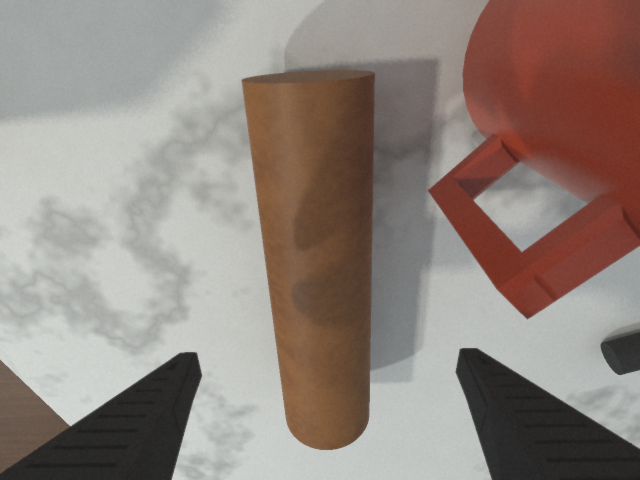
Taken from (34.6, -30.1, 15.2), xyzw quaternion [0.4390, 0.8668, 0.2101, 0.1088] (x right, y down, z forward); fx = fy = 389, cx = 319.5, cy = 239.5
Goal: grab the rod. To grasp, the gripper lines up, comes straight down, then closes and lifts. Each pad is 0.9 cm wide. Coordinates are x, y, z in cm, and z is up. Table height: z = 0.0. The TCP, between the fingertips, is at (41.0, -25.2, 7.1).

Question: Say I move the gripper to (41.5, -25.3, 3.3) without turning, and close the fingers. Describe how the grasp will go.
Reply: It slips out of the fingers as they lift.

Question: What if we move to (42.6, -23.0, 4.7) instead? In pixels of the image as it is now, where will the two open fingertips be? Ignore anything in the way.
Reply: (251, 367) and (448, 365)

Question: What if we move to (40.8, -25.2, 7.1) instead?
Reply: (203, 359) and (462, 355)

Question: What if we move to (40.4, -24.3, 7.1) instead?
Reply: (239, 366) and (497, 362)

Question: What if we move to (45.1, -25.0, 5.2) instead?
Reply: (167, 392) and (364, 390)

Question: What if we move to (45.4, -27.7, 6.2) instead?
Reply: (75, 389) and (295, 386)

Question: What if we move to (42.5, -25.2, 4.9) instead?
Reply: (196, 342) and (404, 338)
